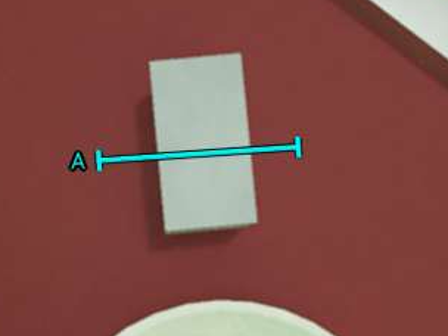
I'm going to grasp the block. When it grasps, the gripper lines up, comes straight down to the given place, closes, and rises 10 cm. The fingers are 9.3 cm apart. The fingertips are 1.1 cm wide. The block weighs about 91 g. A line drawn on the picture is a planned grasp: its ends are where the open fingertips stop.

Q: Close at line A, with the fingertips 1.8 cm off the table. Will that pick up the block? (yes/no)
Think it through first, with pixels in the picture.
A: Open fingertips: [98, 160] and [298, 147]
Way in: clear.
The fingers overlap it by 1.8 cm from their tips.
Width at the pads: 3.8 cm
Once gripped, the pads press on it head-on.
Weight: about 91 g
Center of mass: [200, 151], 0.1 cm horizontally from the middle of where it's gripped
The pads can hold that.
Answer: yes
